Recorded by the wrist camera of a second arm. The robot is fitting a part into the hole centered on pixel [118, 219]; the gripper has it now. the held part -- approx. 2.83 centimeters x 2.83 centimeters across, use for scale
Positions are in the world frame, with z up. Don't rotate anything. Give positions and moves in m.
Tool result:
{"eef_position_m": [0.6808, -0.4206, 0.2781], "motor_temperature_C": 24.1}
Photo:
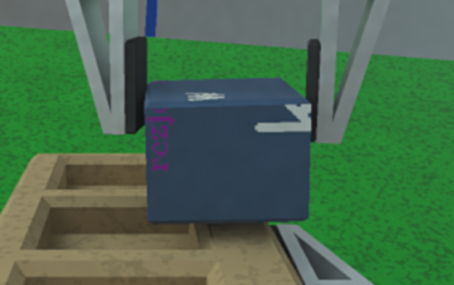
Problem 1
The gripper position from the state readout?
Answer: [0.6808, -0.4206, 0.2781]
